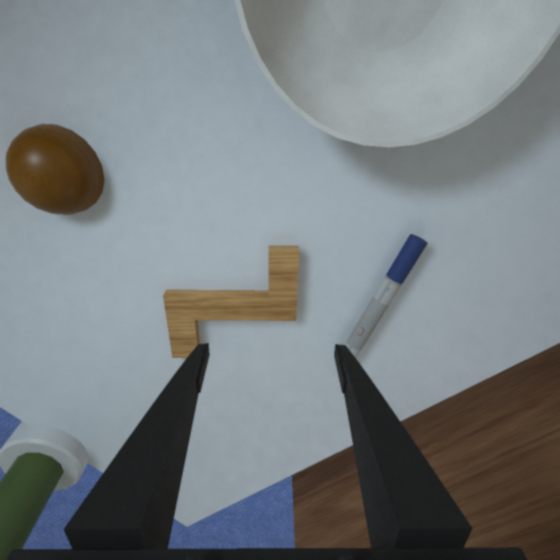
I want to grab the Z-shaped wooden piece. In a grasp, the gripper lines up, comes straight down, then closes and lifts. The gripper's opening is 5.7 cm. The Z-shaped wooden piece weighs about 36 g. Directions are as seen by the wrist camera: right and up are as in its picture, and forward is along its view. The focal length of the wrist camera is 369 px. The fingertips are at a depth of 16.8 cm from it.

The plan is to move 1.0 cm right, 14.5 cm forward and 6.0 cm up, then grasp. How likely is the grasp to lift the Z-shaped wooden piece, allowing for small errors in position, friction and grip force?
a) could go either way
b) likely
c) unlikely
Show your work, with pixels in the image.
Open fingertips: [253, 246] and [320, 247]
Their height above the table: 0.3 cm
Way in: clear.
The fingers overlap it by 0.8 cm from their tips.
Width at the pads: 2.5 cm
Once gripped, the pads press on it head-on.
Weight: about 36 g
Center of mass: [231, 305], 7.2 cm horizontally from the middle of where it's gripped
The pads can hold that.
Answer: b

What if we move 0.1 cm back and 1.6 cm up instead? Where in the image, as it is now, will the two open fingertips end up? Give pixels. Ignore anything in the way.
[209, 314] and [334, 315]

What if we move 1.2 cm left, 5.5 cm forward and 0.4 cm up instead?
[207, 325] and [301, 325]

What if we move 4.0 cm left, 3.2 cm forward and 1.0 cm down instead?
[147, 355] and [252, 356]

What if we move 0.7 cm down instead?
[209, 363] and [334, 364]
